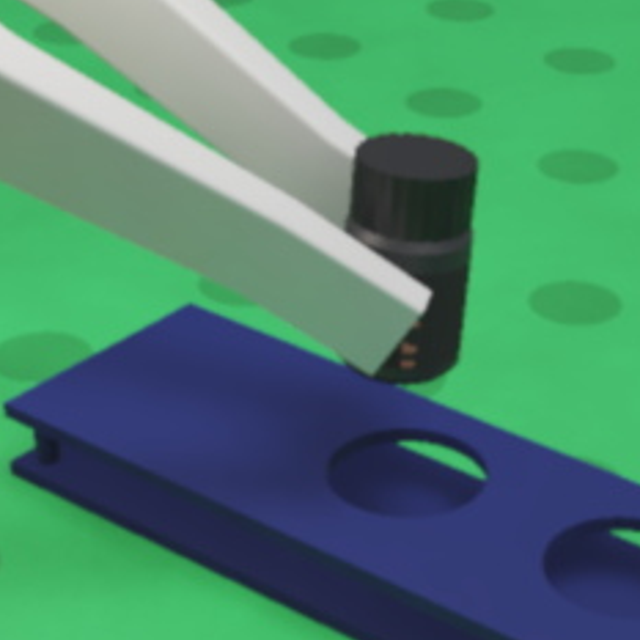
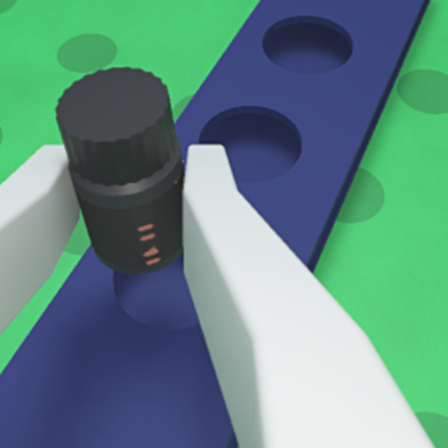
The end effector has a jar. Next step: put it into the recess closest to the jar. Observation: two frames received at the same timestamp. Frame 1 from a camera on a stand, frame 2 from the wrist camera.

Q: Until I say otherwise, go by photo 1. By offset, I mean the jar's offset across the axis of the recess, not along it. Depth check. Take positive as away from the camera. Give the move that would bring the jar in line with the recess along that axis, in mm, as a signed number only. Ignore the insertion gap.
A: -6.0

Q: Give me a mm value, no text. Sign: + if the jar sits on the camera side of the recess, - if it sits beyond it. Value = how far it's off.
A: -6.0

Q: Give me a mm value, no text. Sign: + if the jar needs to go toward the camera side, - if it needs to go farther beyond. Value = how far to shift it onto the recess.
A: 6.0

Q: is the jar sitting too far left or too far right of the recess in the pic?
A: too far left

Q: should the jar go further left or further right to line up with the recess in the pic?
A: further right

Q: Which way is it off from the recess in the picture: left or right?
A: Left

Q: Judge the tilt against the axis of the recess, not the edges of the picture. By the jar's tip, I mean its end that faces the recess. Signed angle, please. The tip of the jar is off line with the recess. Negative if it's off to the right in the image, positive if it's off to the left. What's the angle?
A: 4°

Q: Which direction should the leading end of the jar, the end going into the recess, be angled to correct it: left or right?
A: right

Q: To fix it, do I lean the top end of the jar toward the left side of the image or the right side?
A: Left side

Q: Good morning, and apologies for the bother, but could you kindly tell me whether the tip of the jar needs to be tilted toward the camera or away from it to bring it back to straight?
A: Away
